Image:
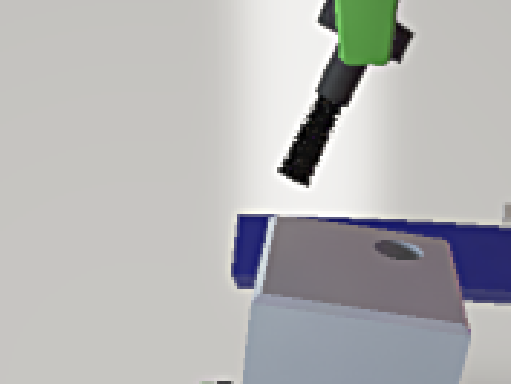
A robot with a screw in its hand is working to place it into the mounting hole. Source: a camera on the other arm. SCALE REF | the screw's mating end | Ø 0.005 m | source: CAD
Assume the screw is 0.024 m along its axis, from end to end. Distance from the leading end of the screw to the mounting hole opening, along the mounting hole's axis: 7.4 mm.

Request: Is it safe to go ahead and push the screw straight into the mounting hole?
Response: Not yet. Tilt the screw's rear end 18° to the left and 13° nearer to the camera, pivoting on its tip. Move the screw 15.1 mm to the right. Then slide it straight in.

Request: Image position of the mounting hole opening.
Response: (398, 249)

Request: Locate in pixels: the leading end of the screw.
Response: (292, 179)

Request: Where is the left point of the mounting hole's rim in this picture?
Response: (374, 245)

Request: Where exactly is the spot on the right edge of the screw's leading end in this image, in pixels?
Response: (309, 187)

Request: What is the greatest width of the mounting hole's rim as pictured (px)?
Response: 49 px

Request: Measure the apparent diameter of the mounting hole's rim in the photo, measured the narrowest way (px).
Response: 19 px

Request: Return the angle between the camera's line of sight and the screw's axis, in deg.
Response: 83°

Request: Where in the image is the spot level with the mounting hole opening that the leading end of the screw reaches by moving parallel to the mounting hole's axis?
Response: (286, 230)
